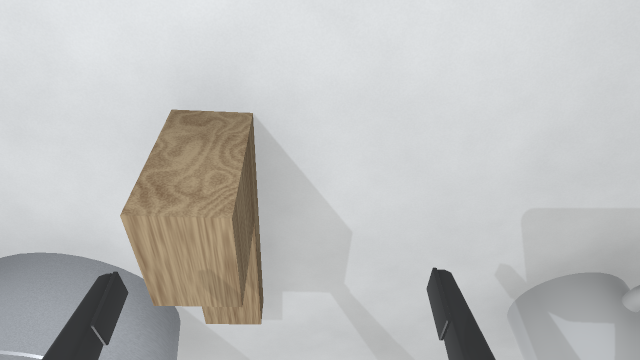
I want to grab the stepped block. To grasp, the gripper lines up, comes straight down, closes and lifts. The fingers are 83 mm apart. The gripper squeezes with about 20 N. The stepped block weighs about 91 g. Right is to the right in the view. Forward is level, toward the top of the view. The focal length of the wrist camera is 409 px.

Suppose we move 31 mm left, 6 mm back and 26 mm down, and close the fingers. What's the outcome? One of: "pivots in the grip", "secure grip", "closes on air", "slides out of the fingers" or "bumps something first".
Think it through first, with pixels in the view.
Open fingertips: (60, 227) and (314, 225)
Their height above the table: 56 mm
Way in: clear.
The fingers overlap it by 5 mm from their tips.
Width at the pads: 33 mm
Once gripped, the pads press on it head-on.
Weight: about 91 g
Center of mass: (215, 230), 39 mm horizontally from the middle of where it's gripped
The pads can hold that.
Answer: secure grip

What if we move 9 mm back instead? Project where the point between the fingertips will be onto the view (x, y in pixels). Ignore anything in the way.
(279, 299)

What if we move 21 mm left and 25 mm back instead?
(215, 328)
